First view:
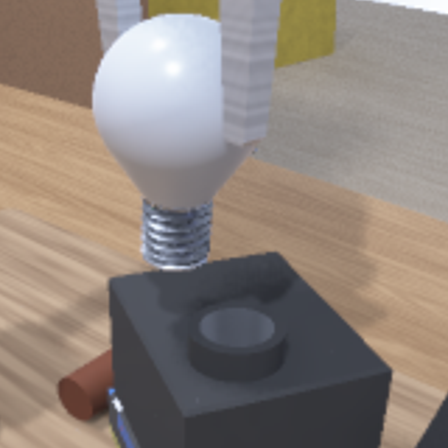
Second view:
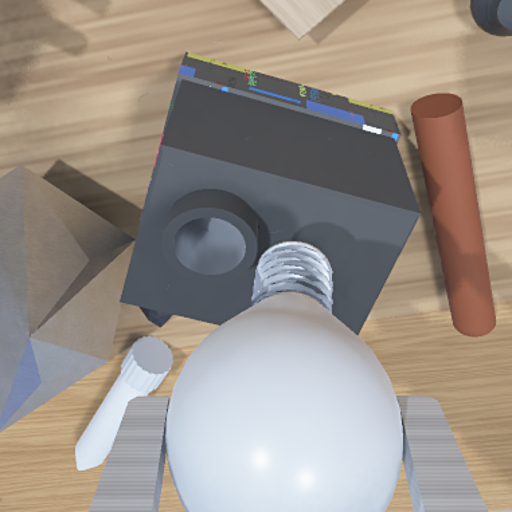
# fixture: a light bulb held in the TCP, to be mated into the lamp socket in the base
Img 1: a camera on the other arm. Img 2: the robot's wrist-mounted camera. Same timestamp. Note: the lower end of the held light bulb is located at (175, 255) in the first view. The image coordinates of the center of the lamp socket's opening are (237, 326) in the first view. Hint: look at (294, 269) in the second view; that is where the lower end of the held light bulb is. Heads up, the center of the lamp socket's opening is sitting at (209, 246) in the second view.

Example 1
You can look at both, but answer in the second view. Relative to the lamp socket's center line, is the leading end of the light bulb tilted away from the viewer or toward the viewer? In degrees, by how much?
0°

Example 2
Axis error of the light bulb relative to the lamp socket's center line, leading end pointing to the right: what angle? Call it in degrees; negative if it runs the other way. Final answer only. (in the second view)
+4

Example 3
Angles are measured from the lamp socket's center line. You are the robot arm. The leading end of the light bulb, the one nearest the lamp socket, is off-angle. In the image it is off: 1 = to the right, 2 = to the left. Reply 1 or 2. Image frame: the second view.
1

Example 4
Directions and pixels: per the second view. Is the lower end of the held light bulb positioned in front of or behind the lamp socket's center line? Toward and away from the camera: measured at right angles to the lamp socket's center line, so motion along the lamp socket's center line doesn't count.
In front

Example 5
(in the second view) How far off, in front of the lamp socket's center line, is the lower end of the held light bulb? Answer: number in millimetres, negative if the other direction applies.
+4.4
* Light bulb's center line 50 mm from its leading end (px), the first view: (181, 55)
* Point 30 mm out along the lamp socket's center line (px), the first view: (241, 208)
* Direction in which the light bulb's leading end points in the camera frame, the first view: [-0.01, 0.86, 0.52]
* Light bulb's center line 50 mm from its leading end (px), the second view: (279, 490)
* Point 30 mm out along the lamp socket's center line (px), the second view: (195, 343)
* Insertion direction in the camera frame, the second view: [0.02, -0.46, 0.89]
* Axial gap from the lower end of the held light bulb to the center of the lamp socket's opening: 11.5 mm
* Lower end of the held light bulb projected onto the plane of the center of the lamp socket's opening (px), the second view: (292, 236)
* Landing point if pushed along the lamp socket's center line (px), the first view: (175, 296)

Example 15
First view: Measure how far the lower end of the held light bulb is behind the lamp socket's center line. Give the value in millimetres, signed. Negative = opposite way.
+13.9
